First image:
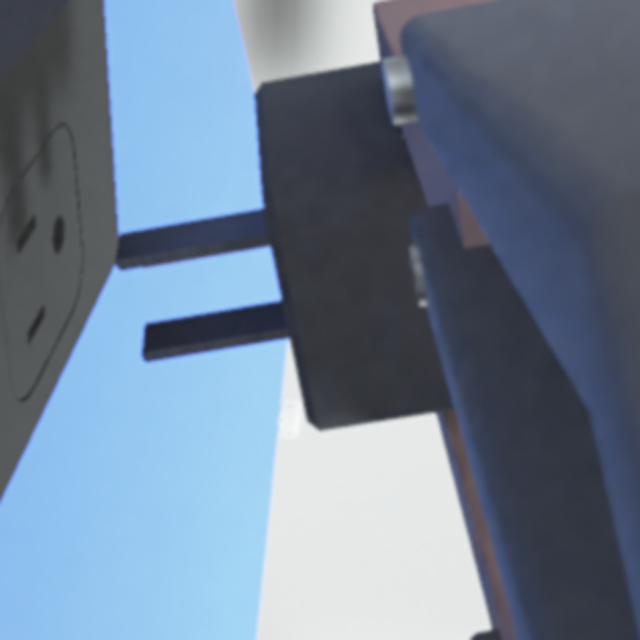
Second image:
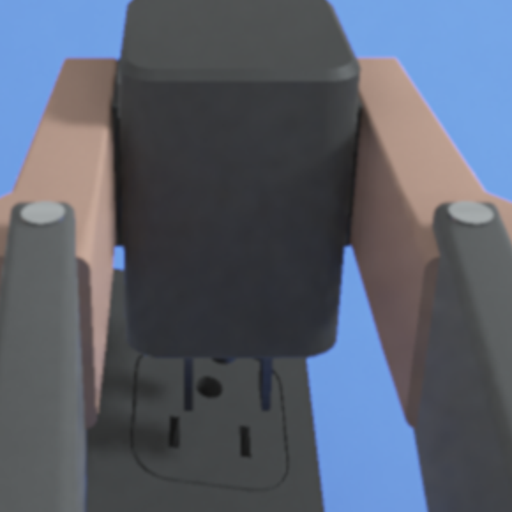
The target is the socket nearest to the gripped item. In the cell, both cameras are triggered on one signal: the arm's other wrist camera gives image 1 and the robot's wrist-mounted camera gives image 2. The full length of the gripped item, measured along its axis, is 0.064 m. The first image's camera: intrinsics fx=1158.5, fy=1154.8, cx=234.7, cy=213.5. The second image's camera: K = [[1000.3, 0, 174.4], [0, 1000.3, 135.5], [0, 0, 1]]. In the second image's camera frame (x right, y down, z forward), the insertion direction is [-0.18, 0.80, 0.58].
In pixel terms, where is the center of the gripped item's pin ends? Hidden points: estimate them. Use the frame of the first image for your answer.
(133, 275)
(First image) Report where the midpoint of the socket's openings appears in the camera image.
(44, 257)
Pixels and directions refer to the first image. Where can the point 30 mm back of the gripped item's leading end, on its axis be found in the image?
(381, 232)
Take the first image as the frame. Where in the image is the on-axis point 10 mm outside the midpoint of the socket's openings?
(124, 264)
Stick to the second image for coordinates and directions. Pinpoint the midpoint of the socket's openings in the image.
(209, 413)
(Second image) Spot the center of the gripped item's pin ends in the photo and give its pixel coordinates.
(224, 379)
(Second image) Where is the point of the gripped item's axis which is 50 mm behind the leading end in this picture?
(232, 114)
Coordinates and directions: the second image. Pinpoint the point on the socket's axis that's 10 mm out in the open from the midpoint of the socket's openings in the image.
(221, 376)
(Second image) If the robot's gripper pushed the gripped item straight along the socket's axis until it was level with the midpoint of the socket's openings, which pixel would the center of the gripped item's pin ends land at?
(210, 422)
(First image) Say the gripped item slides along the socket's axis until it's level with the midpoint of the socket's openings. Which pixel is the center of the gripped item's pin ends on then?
(39, 267)
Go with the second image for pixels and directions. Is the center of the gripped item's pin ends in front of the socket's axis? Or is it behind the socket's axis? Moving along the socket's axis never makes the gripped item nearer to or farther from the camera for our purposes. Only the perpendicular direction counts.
in front
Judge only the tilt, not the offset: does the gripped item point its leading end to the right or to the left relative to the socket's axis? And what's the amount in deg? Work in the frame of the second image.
right, 13°
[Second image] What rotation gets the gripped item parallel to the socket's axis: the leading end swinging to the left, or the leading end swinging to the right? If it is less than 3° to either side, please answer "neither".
left
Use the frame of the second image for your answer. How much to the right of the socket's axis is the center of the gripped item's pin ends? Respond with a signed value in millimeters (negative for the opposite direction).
+1
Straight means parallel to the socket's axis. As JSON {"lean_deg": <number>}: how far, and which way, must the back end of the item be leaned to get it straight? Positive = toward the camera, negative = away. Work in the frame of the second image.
{"lean_deg": 7}
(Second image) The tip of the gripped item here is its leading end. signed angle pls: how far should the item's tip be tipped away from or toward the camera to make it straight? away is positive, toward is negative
+7°
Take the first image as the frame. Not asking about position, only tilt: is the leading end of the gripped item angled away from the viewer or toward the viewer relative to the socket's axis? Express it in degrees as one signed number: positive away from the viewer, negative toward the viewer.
-3
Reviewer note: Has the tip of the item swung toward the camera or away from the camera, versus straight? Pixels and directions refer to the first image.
The tip has swung 3° toward the camera.
